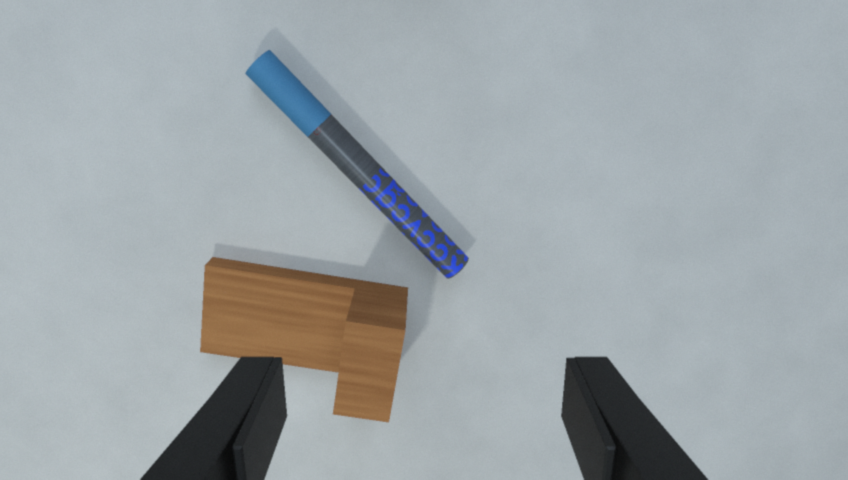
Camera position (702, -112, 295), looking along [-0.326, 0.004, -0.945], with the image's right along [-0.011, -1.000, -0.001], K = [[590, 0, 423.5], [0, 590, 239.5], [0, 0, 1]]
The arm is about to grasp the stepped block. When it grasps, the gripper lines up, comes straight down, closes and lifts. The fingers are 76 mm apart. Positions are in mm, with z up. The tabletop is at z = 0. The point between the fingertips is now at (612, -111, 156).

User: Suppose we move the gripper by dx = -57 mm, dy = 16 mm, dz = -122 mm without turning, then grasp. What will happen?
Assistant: It's held firmly, and lifts cleanly.

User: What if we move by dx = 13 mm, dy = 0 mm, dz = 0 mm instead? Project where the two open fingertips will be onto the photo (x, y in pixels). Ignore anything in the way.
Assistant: (280, 344) and (566, 344)
